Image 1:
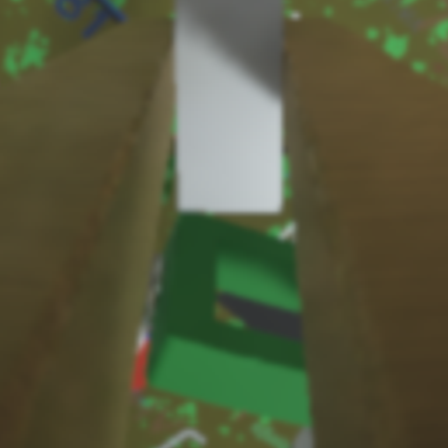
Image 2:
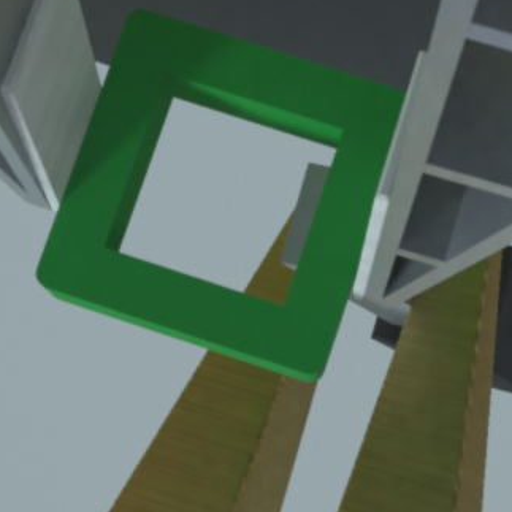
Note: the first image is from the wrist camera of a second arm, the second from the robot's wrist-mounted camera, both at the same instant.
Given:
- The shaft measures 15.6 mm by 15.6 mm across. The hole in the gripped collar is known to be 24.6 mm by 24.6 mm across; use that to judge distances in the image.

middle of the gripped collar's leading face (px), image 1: x=287, y=295
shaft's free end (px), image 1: x=230, y=191
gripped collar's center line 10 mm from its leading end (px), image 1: x=265, y=338
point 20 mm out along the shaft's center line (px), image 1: x=230, y=295
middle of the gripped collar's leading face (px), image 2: x=228, y=206
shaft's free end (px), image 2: x=341, y=222
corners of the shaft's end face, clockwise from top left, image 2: x=308, y=162, x=404, y=181, x=374, y=284, x=279, y=261
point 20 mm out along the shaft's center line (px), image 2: x=290, y=187
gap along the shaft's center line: 18 mm
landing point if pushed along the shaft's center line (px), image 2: x=277, y=235
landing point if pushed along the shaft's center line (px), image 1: x=289, y=201
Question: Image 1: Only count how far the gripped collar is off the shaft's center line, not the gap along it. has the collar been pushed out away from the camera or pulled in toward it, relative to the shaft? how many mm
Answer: pulled in toward the camera, 4 mm
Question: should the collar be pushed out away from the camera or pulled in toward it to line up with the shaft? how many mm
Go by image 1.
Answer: pushed out away from the camera, 4 mm
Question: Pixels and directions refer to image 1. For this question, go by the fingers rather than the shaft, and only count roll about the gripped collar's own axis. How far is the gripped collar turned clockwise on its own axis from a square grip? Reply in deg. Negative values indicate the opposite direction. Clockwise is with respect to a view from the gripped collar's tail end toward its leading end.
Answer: 2
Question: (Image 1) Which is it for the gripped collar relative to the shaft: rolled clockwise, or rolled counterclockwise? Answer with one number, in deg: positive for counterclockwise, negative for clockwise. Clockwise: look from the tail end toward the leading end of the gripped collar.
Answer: -2
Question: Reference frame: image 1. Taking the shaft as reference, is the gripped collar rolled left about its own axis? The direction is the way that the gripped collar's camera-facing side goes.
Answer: no
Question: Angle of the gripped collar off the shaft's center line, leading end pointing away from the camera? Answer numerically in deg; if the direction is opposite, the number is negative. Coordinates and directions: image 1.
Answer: -4
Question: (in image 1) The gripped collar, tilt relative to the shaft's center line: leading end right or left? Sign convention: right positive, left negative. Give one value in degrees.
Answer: 21
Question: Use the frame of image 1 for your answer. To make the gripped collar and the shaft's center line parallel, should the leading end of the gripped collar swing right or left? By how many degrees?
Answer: 21° left
